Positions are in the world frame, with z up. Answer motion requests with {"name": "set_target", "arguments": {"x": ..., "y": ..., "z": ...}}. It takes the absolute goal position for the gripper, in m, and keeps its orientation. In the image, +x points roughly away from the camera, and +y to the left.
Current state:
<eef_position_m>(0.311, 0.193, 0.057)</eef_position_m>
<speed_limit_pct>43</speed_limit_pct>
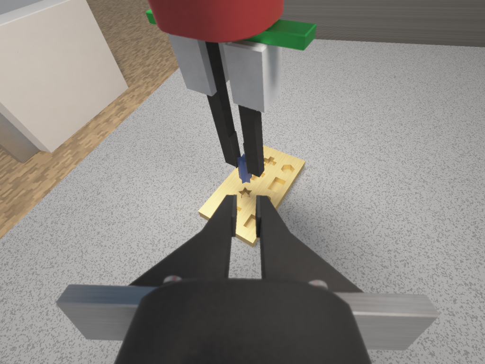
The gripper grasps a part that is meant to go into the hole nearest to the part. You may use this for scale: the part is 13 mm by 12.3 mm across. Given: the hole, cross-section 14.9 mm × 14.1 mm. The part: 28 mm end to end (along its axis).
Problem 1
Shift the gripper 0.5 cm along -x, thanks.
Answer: {"name": "set_target", "arguments": {"x": 0.306, "y": 0.193, "z": 0.057}}
